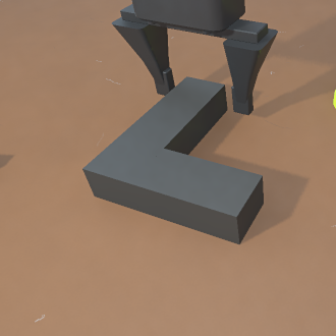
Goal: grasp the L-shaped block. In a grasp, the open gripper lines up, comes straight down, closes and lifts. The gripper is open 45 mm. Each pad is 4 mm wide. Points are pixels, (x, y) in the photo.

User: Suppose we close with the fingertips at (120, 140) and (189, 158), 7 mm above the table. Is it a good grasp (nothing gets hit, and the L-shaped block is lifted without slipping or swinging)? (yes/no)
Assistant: yes
